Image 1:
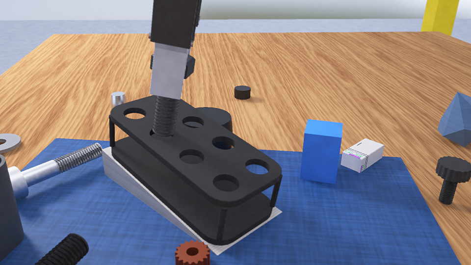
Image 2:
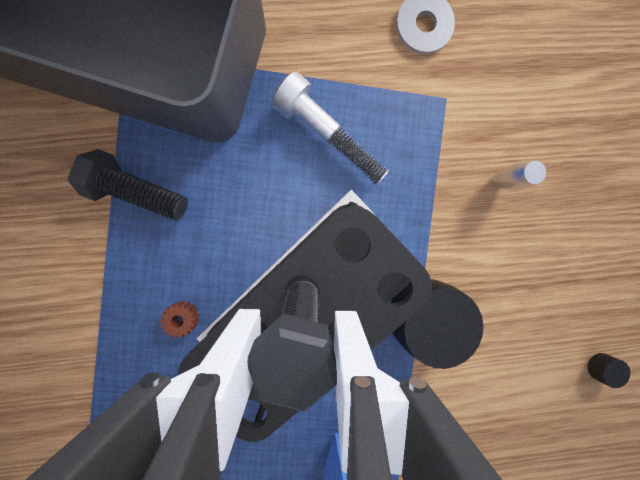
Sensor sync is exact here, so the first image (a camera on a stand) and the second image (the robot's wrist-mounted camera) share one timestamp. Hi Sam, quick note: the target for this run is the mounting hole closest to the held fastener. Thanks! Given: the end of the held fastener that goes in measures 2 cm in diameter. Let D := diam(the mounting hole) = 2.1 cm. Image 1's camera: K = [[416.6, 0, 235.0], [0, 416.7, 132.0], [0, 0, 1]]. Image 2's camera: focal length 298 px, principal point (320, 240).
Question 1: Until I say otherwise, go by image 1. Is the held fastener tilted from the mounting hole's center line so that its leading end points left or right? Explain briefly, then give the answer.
Leading end at (163, 131)
30 mm back along its center line: (167, 101)
If it were straight, that would be at (165, 101)
The difference has a component of 2.5 px right
At about 1.2 px/mm, that's 2.5 / 1.2 = 2.1 mm
Its tail end leans asin(2.1 / 30) = 4° that way, so its leading end points left
So: Left

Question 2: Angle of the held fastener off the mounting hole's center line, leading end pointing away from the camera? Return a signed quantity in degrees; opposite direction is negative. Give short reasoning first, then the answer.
Leading end at (163, 131)
30 mm back along its center line: (167, 101)
If it were straight, that would be at (165, 101)
The difference has a component of 0.8 px away from the camera
At about 0.57 px/mm, that's 0.8 / 0.57 = 1.4 mm
Its tail end leans asin(1.4 / 30) = 3° that way, so its leading end points towards the camera
So: -3

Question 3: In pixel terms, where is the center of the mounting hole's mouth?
(161, 133)

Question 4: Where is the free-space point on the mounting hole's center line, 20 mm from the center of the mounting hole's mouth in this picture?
(162, 114)

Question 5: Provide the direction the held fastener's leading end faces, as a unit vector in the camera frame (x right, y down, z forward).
[-0.20, 0.86, 0.48]

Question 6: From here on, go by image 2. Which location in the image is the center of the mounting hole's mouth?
(302, 292)

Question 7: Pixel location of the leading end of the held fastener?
(303, 295)

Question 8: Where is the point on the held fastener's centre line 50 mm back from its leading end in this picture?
(296, 342)

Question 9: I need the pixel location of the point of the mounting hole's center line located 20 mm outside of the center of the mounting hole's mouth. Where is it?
(297, 304)

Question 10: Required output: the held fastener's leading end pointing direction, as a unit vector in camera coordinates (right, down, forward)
[0.00, -0.22, 0.98]

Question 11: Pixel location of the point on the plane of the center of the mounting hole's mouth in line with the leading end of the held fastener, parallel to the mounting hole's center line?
(303, 294)

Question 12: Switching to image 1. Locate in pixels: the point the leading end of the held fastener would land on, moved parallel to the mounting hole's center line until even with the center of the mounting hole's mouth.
(163, 133)
